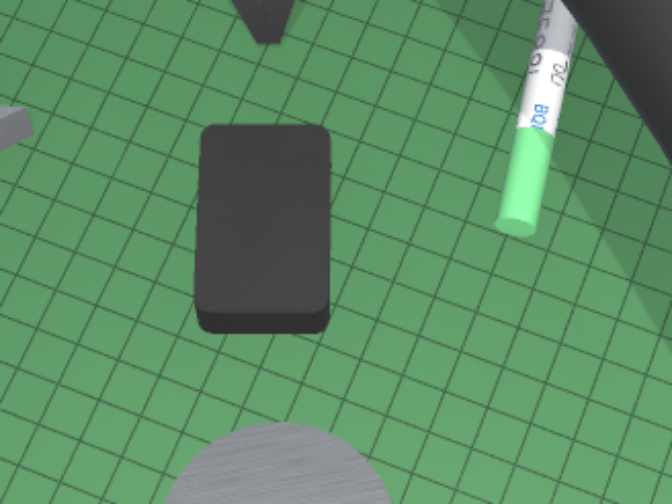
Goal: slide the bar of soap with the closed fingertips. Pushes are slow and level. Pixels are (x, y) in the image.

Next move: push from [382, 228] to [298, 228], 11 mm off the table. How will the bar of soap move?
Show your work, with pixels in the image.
In the image, it goes mostly left.
The center of mass is at [264, 227].
The push's line passes through the center of mass.
Pushing left, through the center of mass, slides it with almost no turn.
Answer: It slides along with almost no turn.
